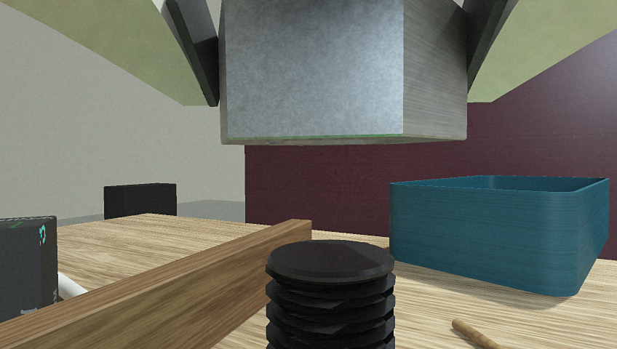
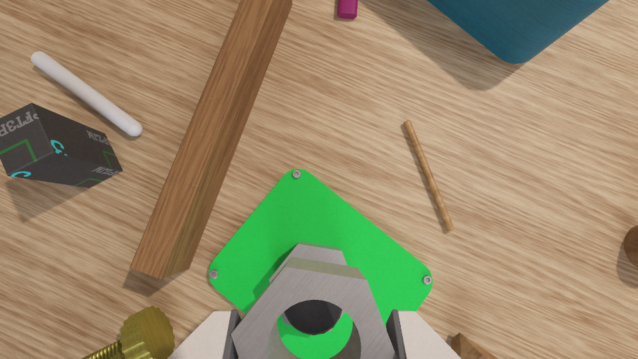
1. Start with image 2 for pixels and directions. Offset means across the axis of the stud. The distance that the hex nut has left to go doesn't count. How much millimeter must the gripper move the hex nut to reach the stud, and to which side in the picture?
1 mm to the left
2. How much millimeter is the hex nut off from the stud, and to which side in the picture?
1 mm to the right
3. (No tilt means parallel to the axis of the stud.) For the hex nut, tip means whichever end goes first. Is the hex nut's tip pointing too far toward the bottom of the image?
No
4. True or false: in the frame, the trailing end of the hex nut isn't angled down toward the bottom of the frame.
False
